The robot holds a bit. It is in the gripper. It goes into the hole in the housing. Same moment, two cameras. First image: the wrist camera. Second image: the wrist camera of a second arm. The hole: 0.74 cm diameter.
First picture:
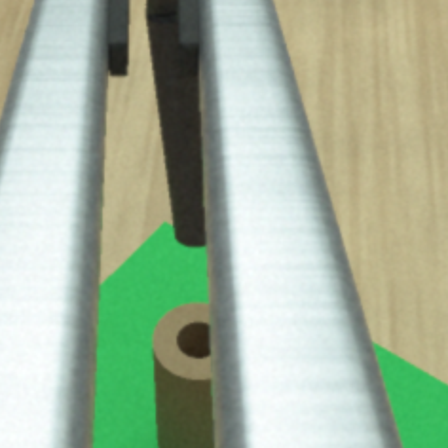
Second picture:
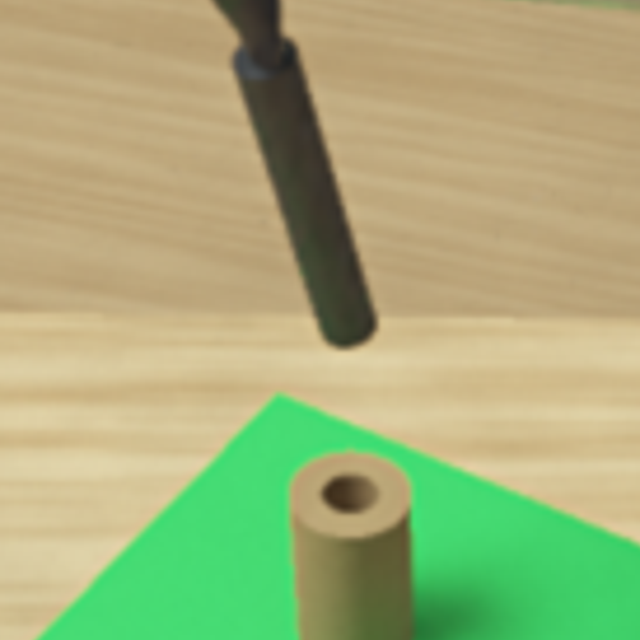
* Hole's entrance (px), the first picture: [198, 339]
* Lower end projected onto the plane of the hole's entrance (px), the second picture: [355, 493]
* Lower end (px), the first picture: [196, 237]
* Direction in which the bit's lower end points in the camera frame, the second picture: [0.13, 0.52, 0.84]
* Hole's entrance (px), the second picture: [350, 493]
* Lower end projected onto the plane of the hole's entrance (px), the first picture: [198, 343]
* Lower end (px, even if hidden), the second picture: [350, 331]
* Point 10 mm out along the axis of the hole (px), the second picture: [348, 433]
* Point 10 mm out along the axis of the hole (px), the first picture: [197, 300]
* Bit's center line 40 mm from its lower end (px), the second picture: [262, 50]
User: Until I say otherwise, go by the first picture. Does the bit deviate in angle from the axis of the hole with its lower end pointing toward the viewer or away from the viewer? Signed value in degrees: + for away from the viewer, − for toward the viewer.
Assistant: -12
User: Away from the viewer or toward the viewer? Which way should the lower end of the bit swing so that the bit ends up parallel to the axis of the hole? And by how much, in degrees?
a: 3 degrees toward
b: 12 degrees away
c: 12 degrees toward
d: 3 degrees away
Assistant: b
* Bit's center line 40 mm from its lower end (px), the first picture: [168, 8]
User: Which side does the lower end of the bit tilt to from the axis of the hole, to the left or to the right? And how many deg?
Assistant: Right, 5 degrees
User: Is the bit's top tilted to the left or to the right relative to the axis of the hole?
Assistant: Left
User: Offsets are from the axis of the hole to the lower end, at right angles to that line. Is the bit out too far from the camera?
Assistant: No
